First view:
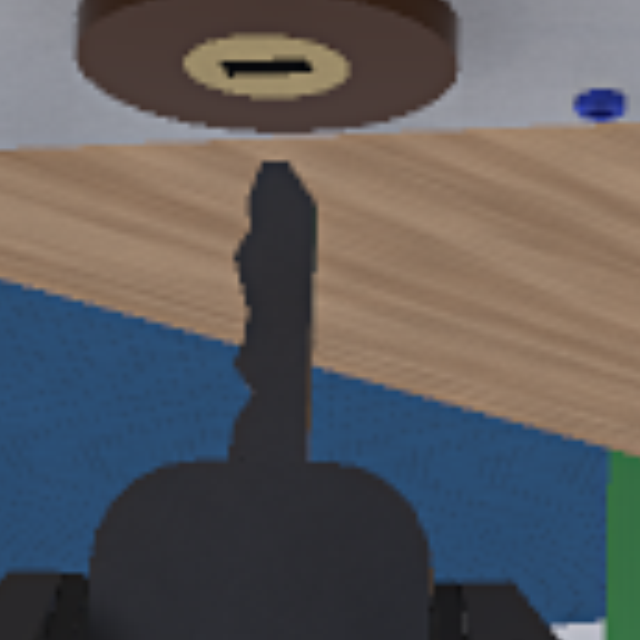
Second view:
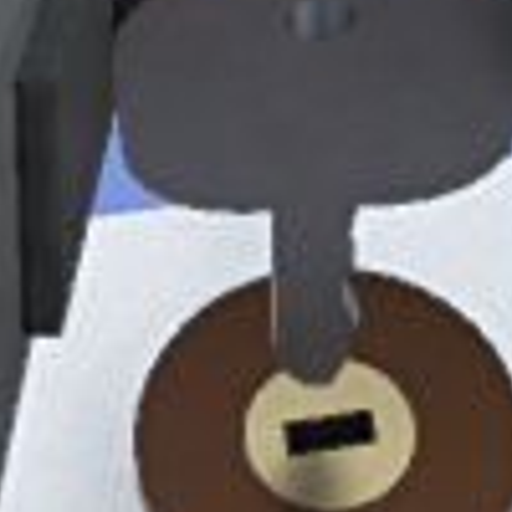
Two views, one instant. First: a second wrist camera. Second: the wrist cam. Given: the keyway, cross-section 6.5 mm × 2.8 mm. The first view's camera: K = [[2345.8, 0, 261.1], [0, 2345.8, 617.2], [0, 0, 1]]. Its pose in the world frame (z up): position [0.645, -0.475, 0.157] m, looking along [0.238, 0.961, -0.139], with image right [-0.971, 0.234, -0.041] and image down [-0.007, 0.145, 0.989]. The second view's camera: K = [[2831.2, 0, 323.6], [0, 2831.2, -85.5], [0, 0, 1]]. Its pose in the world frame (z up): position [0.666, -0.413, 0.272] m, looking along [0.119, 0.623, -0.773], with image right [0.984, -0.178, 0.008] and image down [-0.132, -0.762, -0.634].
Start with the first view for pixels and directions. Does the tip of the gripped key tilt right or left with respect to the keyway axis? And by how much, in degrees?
0.2° left
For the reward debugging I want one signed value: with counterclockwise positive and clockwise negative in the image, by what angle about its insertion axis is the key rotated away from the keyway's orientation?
-6.3°
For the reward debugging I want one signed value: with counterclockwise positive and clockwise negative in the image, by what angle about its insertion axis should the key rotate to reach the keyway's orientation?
6.3°
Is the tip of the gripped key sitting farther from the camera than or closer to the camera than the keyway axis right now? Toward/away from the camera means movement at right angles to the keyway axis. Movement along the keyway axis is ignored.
farther
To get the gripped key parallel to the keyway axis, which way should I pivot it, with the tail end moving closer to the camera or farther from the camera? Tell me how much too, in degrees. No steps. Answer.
0.8° closer
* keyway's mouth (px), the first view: (266, 66)
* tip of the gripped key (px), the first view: (276, 165)
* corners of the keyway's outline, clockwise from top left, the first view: (218, 61), (306, 57), (314, 71), (228, 76)
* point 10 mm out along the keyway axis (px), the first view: (261, 199)
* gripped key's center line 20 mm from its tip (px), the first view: (266, 435)
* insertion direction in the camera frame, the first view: [0.04, -0.99, 0.14]
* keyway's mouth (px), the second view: (329, 432)
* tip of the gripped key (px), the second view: (316, 371)
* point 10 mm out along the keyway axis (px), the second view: (331, 360)
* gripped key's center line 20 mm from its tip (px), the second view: (317, 208)
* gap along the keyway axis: 7.1 mm
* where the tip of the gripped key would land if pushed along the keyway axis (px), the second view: (316, 423)
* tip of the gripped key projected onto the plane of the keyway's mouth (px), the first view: (280, 71)
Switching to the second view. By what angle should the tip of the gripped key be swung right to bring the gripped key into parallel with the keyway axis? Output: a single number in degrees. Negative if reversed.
-0.2
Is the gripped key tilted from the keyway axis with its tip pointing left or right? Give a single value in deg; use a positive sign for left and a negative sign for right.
-0.2
